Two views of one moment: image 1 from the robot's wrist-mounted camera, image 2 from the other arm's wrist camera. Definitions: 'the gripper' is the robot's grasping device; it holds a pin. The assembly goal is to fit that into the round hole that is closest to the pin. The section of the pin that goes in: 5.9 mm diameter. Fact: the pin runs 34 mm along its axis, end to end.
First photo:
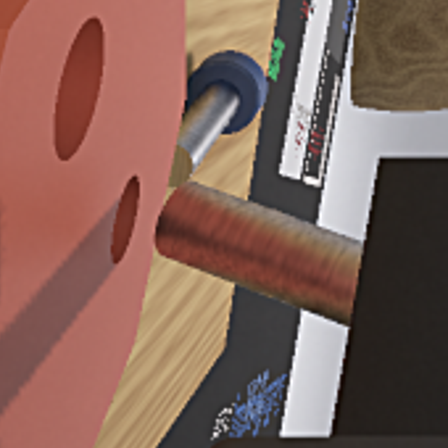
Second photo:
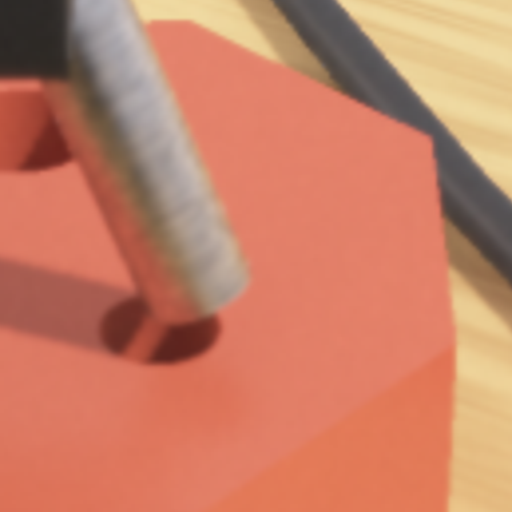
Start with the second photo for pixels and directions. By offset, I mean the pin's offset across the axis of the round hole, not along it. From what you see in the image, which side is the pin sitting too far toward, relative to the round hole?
The right

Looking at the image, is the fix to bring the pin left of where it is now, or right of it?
The fix is to bring it left.

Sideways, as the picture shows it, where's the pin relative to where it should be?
Too far right

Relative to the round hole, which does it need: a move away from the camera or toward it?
away

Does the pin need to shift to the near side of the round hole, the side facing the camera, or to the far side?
far

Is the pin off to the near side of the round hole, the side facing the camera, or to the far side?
near

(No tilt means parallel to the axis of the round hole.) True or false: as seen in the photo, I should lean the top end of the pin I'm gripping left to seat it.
False

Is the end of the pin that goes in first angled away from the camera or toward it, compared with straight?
toward
